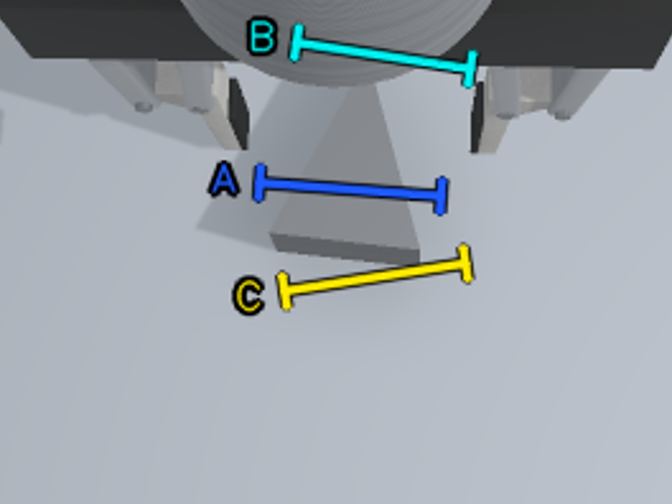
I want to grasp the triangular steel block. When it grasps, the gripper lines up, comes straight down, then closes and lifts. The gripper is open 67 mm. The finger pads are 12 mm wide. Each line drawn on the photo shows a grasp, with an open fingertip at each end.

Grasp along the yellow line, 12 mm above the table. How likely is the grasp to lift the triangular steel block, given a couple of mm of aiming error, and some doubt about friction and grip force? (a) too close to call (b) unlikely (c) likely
b
